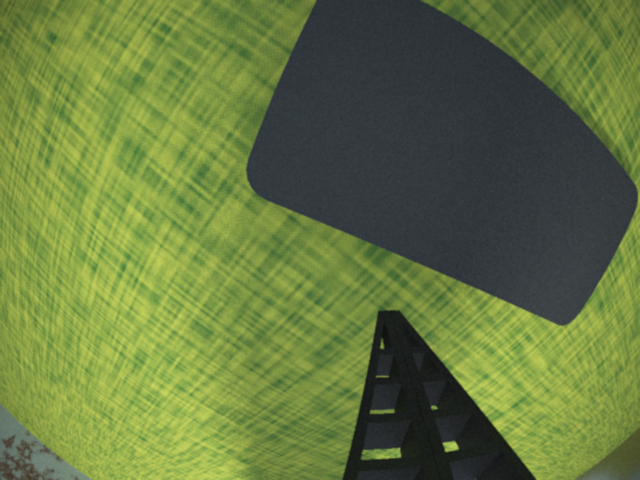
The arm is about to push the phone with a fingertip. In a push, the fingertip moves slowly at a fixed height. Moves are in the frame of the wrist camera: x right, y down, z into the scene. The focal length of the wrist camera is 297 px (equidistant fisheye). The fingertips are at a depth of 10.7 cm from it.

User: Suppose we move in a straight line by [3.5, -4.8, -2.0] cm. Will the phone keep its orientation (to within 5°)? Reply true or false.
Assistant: true
